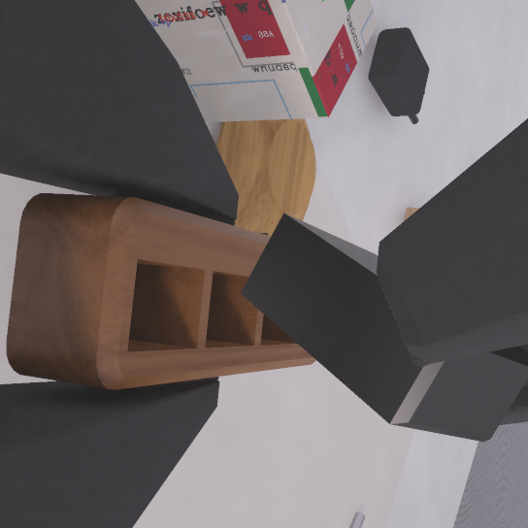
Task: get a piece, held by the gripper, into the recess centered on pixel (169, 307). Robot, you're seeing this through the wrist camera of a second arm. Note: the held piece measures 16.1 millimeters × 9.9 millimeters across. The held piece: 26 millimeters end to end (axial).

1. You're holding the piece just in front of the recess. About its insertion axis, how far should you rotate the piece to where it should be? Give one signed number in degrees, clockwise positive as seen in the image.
-4°
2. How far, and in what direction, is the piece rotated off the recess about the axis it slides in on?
4 degrees clockwise
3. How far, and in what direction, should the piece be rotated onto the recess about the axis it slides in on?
4 degrees counterclockwise
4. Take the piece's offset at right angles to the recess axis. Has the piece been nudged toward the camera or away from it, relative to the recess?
Toward it
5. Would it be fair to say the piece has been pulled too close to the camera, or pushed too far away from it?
pulled
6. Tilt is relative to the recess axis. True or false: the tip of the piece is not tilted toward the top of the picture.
False
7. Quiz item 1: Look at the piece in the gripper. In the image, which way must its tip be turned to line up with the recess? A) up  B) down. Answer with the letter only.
B
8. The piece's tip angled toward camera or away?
away
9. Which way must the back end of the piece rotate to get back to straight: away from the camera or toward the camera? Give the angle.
Away from the camera, 27°
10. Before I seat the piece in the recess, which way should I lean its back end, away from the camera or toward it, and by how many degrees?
Away from the camera, by 27 degrees.
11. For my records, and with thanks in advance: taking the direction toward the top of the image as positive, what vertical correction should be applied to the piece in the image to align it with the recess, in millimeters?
-6.5 mm
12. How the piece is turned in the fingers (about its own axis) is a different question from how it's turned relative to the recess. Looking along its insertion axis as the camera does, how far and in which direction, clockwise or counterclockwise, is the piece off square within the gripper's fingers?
It's 21° counterclockwise off square in the fingers.
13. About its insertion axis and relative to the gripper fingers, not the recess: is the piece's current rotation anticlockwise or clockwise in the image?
anticlockwise
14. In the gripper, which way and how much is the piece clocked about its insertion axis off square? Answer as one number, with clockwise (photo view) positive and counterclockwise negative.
-21°
